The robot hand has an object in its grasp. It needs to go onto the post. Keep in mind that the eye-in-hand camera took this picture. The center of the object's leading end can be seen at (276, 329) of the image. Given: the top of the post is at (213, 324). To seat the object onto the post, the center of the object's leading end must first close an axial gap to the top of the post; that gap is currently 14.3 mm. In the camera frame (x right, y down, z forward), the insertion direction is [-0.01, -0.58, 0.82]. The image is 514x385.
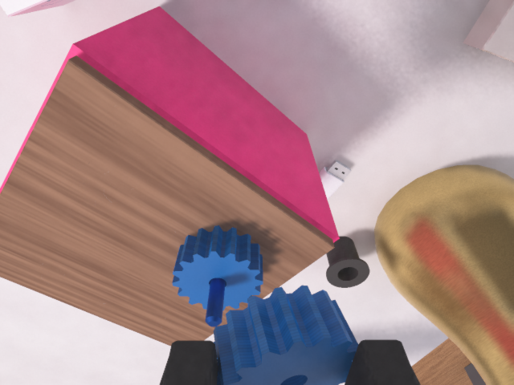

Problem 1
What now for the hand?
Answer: Swing the object's back end 13 degrees to the left, pivoting on its leading end. Shift the object 18 mm to the left and 21 mm away from the viewer. Then guide it straight on.
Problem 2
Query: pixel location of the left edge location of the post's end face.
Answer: (208, 323)
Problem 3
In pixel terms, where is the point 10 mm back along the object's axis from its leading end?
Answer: (289, 368)
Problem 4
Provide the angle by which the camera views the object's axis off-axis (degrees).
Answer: 60 degrees
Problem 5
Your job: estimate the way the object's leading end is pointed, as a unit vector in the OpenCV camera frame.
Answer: [-0.23, -0.56, 0.79]
